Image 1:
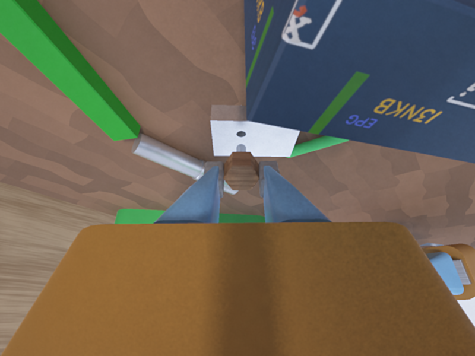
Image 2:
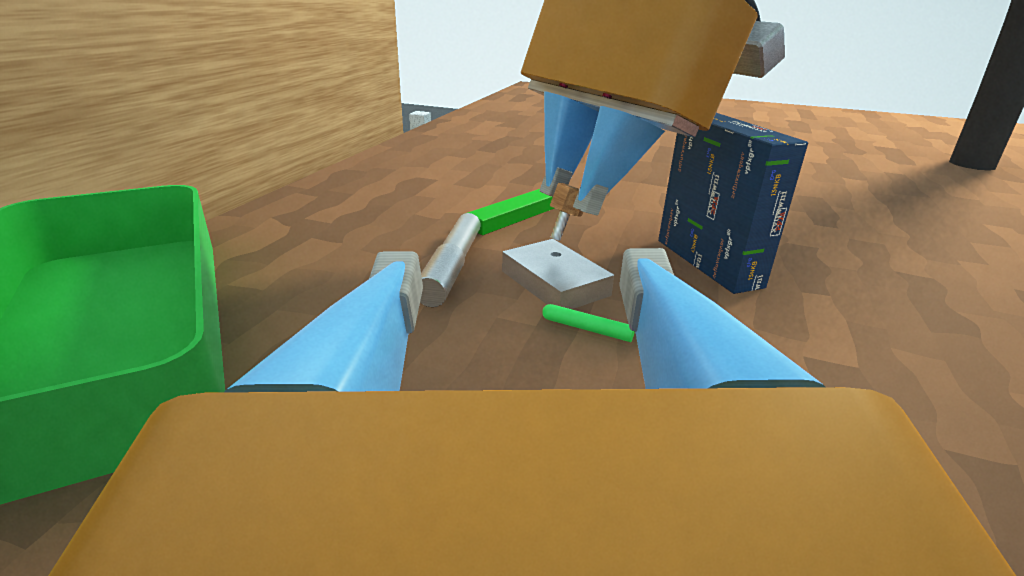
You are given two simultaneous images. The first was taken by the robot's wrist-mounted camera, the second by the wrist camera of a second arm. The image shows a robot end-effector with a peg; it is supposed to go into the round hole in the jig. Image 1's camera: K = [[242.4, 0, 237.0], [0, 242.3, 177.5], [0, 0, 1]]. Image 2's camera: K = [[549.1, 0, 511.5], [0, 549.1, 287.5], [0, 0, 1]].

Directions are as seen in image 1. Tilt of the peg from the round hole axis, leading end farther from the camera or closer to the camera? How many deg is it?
Farther, 22 degrees
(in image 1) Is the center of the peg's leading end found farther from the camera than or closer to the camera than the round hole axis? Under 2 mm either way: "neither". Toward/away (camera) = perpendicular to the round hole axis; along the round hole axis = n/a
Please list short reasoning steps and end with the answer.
Image 1: leading end at (241, 148), round hole at (241, 134)
Image 2: leading end at (555, 238), round hole at (555, 254)
Let g be the gap along the axis, d the offset away from image 1's camera, and s the offset to the right in image 1
s ≈ -0.1 mm
In image 1 it looks 9.0 mm out along the axis: 0.77 g + 0.63 d = 9.0
In image 2 it looks 9.2 mm out along the axis: 0.9 g - 0.28 d - 0.32 s = 9.2
Solving: g = 10.6 mm, d = 1.3 mm
Answer: neither
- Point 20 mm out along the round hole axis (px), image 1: (241, 159)
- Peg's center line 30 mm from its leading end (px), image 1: (241, 177)
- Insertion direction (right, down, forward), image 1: [0.00, -0.87, 0.49]
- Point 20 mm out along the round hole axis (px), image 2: (558, 223)
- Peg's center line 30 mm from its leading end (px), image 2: (573, 190)
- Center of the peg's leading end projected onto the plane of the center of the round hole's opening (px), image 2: (554, 254)
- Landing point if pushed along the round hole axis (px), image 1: (241, 135)
